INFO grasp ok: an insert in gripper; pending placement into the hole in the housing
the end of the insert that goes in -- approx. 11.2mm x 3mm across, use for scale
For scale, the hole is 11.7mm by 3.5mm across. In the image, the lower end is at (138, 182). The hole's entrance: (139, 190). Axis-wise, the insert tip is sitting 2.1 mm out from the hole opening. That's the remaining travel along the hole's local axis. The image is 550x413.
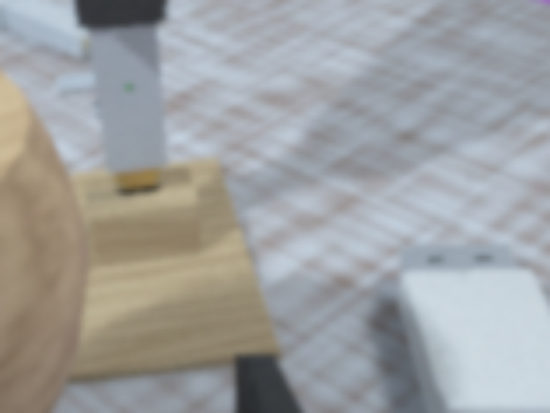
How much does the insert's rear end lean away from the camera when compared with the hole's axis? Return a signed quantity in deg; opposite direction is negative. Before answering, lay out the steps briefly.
If it were straight, the insert would be seen about 58° from end-on
It's seen about 44° from end-on
Its rear end leans 58 - 44 = 14° closer to the camera, so its lower end points farther from the camera
Final answer: -14

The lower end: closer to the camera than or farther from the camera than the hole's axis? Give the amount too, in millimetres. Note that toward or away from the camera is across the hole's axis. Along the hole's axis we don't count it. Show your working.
Lower end at (138, 182), hole at (139, 190)
Gap along the axis ≈ 2.1 mm
Pushed straight in, it lands at (138, 190)
Its miss has a component of 0.3 px farther from the camera
Scale that way ≈ 2.29 px/mm
Offset = 0.3 / 2.29 = 0.1 mm
Final answer: Farther, 0.1 mm

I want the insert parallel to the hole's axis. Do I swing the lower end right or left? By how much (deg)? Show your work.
Lower end at (138, 182)
30 mm back along its center line: (127, 85)
If it were straight, that would be at (129, 66)
The difference has a component of 2.9 px left
At about 4.63 px/mm, that's 2.9 / 4.63 = 0.6 mm
Its rear end leans asin(0.6 / 30) = 1° that way, so its lower end points right
Final answer: Left, 1°

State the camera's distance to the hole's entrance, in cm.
24.3 cm

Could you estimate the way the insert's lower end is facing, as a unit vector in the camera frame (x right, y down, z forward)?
[0.08, 0.72, 0.69]

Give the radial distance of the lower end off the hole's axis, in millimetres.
0.2 mm
